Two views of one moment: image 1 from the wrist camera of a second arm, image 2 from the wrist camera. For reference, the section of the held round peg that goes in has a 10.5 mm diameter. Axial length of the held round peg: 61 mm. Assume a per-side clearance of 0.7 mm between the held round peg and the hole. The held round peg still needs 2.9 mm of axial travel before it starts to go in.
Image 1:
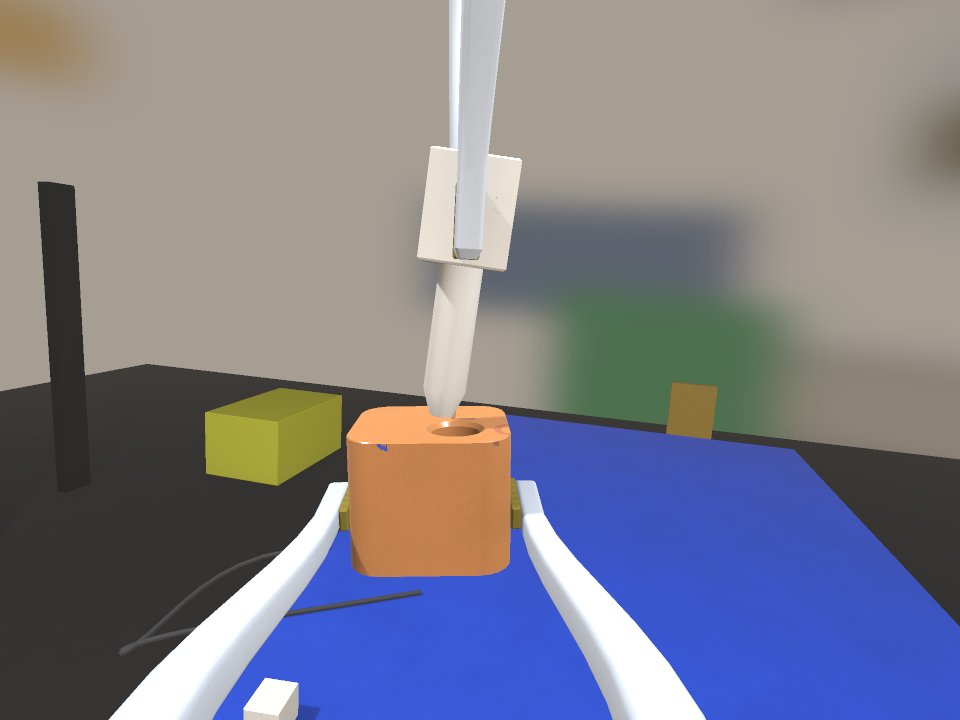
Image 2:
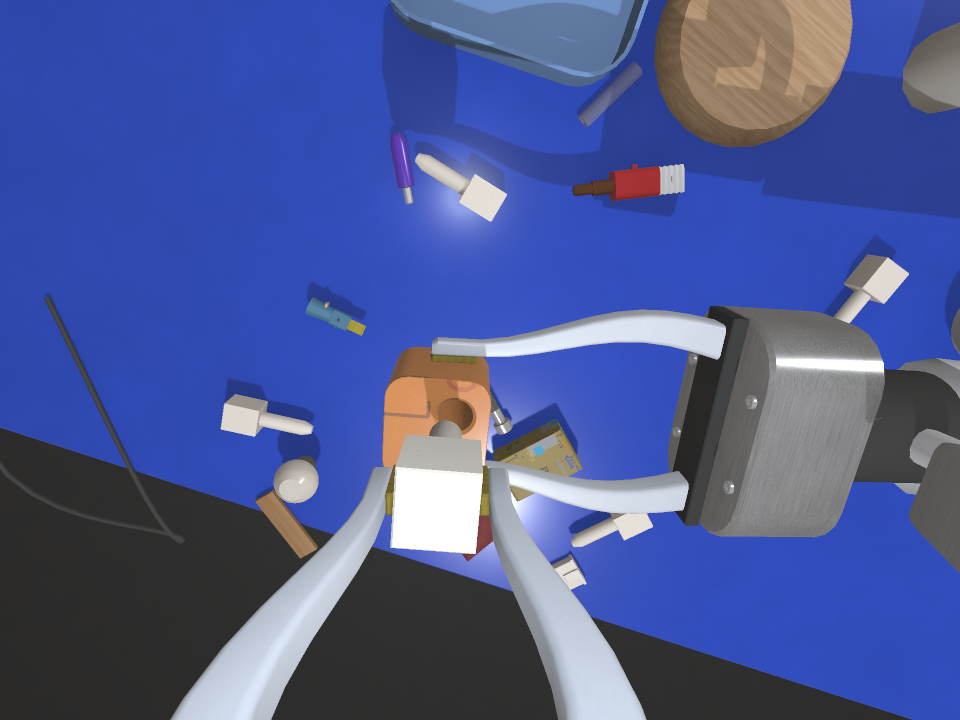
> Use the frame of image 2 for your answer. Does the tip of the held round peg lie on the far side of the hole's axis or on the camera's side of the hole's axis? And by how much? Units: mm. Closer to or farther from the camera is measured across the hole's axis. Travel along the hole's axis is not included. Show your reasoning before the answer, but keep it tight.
Image 2: tip at [446, 430], hole at [455, 417]
Image 1: tip at [441, 414], hole at [455, 428]
Let g be the gap along the axis, d the offset away from image 2's camera, and s the offset to the right in image 2
s ≈ -2.6 mm
In image 2 it looks 4.4 mm out along the axis: 0.42 g + 0.91 d + 0.01 s = 4.4
In image 1 it looks 3.5 mm out along the axis: 0.96 g - 0.27 s = 3.5
Solving: g = 2.9 mm, d = 3.5 mm
So: far side, 3.5 mm
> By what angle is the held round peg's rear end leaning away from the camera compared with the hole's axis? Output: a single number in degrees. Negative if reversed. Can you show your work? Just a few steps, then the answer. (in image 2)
If it were straight, the held round peg would be seen about 26° from end-on
It's seen about 18° from end-on
Its rear end leans 26 - 18 = 8° towards the camera, so its tip points away from the camera
So: -8
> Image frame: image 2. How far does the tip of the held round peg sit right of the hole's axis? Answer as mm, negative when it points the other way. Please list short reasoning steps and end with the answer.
Tip at [446, 430], hole at [455, 417]
Gap along the axis ≈ 2.9 mm
Pushed straight in, it lands at [446, 426]
Its miss has a component of 7.7 px left
Scale that way ≈ 2.98 px/mm
Offset = 7.7 / 2.98 = 2.6 mm
So: -2.6
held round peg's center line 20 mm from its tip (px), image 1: [452, 334]
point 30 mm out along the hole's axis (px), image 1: [454, 304]
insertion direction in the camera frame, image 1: [0.00, 0.99, 0.15]
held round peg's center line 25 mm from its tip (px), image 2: [443, 456]
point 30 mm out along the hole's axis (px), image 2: [452, 461]
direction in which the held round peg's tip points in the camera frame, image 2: [0.00, -0.19, 0.98]
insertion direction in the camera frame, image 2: [0.00, -0.33, 0.94]
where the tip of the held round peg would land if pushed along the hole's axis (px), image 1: [441, 425]
